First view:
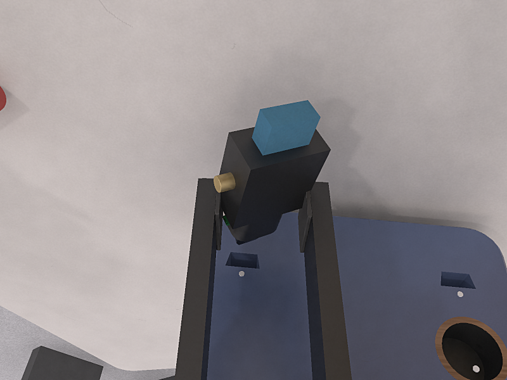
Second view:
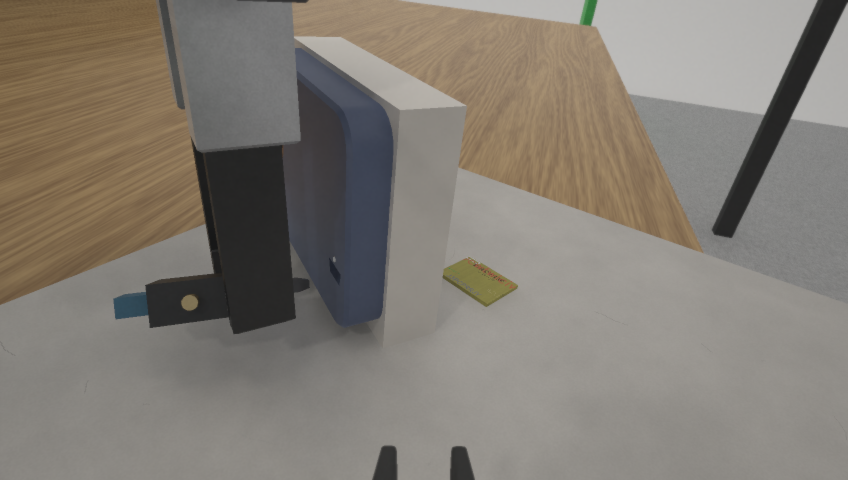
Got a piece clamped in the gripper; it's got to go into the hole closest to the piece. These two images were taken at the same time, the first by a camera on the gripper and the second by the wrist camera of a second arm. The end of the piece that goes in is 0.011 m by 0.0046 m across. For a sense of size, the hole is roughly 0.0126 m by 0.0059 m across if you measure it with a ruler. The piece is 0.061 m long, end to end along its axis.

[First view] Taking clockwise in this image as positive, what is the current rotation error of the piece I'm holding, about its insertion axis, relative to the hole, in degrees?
-31°
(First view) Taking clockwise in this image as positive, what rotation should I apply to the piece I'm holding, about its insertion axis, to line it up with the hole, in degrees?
+31°
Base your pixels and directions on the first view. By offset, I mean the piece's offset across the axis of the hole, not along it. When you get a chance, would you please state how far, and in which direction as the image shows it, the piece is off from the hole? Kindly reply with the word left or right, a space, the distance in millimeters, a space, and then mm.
right 0.6 mm
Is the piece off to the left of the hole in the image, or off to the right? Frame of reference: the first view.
It's off to the right.
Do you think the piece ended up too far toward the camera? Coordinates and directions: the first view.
No
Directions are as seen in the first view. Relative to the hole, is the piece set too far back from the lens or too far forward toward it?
Too far back from the lens, 2.8 mm.
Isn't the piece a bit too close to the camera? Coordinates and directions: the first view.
No
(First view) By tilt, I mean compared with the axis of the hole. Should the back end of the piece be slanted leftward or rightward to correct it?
It should be slanted leftward.
